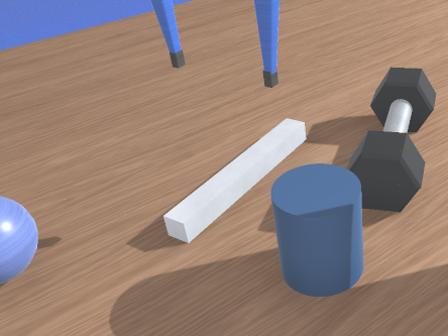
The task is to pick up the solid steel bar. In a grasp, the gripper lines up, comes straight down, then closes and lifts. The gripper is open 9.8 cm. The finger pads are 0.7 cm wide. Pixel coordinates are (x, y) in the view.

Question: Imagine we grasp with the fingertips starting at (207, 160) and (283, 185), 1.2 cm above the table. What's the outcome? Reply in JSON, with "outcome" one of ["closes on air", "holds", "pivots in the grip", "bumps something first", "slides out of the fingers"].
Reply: {"outcome": "holds"}
